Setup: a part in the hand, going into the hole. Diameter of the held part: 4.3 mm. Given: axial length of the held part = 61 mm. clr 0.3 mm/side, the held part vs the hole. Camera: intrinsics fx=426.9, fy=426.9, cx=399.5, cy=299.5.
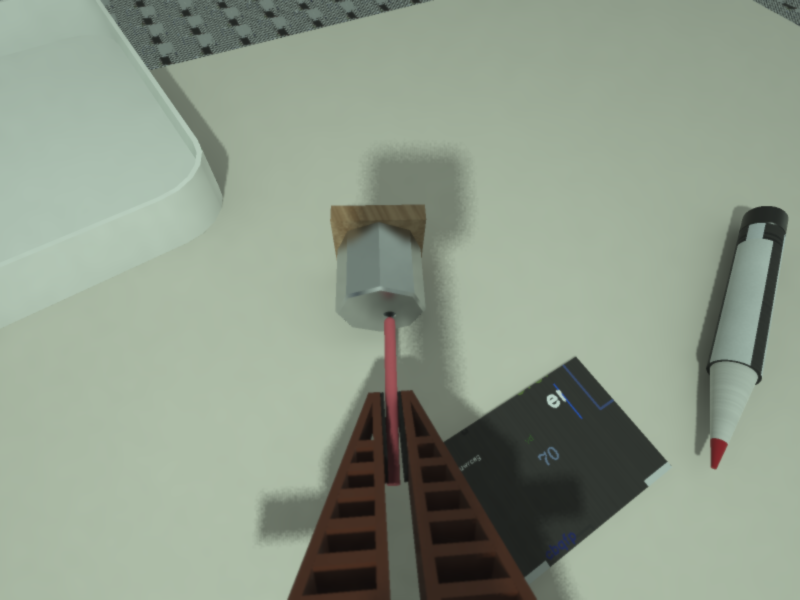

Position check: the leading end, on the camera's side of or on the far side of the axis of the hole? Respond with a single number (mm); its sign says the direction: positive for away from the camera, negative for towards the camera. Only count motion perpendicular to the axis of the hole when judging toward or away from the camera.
-5.6
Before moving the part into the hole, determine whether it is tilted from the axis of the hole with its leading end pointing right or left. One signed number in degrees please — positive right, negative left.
1
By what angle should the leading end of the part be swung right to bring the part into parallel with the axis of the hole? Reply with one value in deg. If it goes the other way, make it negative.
-1
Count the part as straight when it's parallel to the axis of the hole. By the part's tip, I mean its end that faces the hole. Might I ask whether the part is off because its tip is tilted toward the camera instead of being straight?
No
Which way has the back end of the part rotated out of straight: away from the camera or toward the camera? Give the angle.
Toward the camera, 4°
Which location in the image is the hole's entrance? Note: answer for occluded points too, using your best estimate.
(389, 314)
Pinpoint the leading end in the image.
(389, 318)
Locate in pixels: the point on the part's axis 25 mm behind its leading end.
(390, 377)
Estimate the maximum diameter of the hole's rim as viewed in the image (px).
12
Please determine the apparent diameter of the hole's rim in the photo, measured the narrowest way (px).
6
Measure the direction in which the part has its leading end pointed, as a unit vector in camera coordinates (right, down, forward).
[-0.03, -0.83, 0.56]
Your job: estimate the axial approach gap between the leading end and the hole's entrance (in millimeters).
4.5
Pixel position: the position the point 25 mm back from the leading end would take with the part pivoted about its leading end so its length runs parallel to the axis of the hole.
(391, 379)
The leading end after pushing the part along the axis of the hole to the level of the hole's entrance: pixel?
(389, 308)
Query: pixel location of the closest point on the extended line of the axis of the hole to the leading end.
(389, 324)
